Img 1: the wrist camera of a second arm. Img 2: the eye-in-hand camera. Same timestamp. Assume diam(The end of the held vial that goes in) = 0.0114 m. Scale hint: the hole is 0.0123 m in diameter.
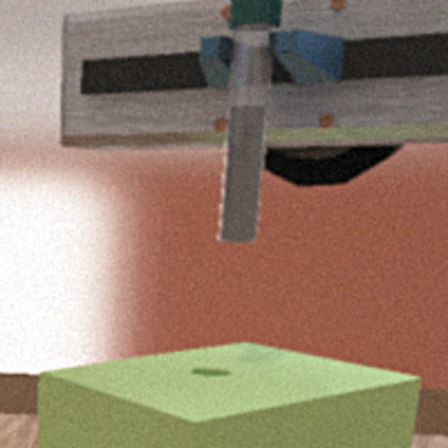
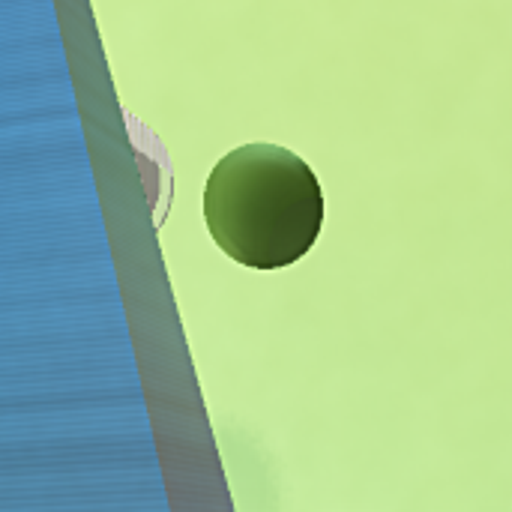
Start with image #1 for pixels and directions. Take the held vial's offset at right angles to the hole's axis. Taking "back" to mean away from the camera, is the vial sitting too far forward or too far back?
too far back
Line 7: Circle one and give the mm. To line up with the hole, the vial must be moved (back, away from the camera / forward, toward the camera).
Forward, toward the camera, 3.7 mm
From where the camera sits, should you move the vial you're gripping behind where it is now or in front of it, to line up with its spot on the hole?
In front
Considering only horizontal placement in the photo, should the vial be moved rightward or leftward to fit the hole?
It should be moved leftward.
